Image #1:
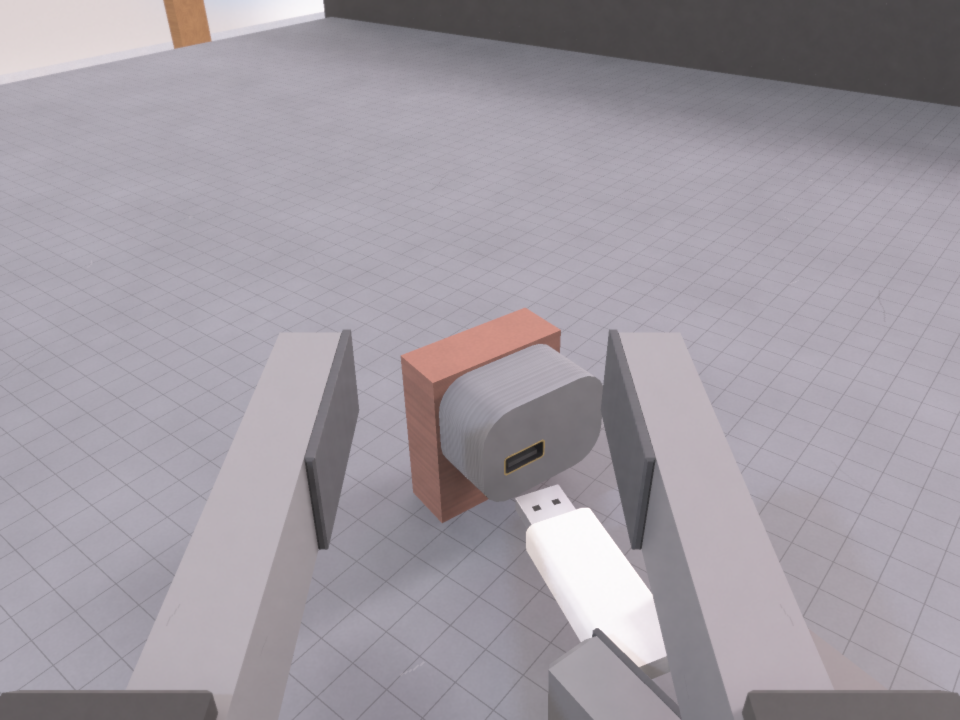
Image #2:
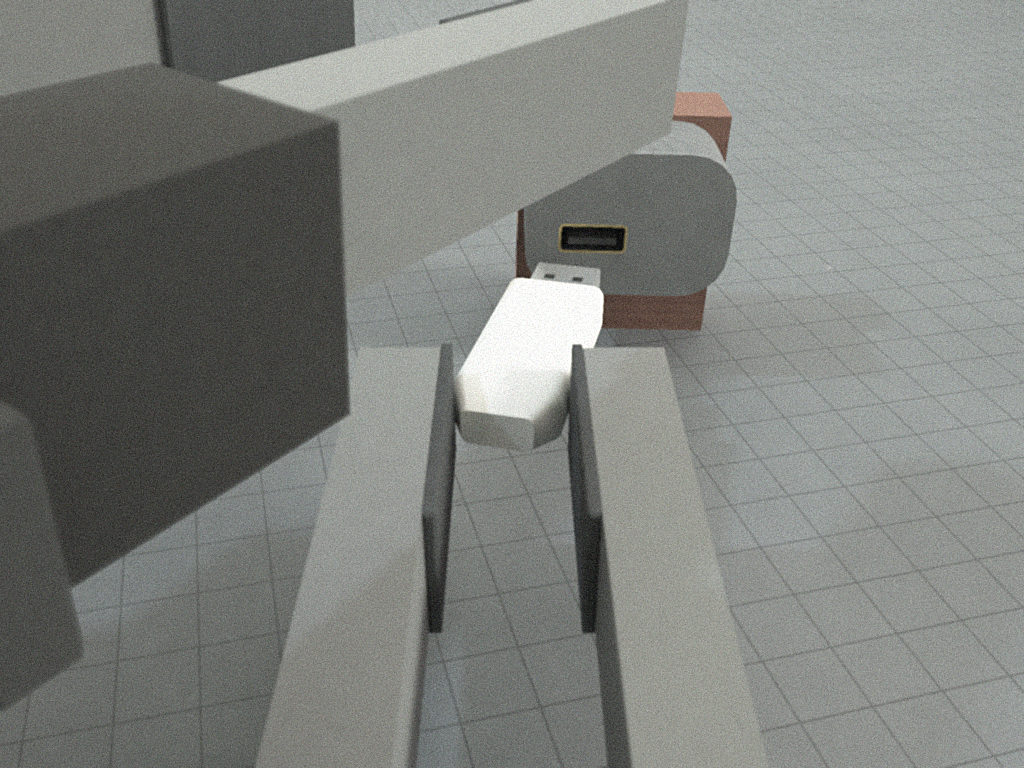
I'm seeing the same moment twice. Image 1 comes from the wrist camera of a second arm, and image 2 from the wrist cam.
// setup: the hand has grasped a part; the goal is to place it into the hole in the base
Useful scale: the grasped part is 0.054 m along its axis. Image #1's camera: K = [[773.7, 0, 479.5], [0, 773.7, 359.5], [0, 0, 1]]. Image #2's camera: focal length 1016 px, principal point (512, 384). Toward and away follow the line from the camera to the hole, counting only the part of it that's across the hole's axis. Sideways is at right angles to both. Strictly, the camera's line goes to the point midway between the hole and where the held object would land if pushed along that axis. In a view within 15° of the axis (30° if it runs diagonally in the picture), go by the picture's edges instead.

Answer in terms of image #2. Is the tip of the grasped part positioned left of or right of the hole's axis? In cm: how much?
0.55 cm left

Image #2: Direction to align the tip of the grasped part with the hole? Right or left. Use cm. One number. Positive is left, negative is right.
-0.55

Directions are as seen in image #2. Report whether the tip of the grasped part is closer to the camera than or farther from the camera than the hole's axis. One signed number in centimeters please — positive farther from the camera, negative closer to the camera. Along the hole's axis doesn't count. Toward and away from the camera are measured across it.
0.16

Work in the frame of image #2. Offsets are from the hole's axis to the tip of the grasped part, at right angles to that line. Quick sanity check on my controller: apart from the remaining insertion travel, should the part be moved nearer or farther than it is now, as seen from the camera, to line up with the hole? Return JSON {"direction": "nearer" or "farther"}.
{"direction": "nearer"}

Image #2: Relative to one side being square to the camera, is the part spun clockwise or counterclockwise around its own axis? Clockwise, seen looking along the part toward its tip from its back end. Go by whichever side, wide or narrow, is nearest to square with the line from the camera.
counterclockwise

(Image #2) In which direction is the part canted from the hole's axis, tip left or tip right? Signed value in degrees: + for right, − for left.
14

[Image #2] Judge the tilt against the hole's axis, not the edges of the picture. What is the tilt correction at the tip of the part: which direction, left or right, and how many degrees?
Left, 14°

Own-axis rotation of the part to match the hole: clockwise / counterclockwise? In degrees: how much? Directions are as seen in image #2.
2° clockwise

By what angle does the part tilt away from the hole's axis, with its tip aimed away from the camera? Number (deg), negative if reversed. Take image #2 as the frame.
3

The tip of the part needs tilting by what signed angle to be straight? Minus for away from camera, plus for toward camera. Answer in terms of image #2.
+3°
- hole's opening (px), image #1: (524, 457)
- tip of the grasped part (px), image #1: (536, 496)
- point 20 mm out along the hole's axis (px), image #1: (575, 499)
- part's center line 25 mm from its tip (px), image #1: (583, 567)
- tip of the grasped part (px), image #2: (569, 275)
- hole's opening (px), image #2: (592, 238)
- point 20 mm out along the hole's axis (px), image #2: (600, 284)
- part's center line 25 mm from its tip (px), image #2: (540, 337)
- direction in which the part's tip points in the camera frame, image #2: [0.25, -0.51, 0.82]
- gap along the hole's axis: 1.14 cm
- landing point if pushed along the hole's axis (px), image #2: (566, 250)
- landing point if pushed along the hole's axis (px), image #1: (509, 472)
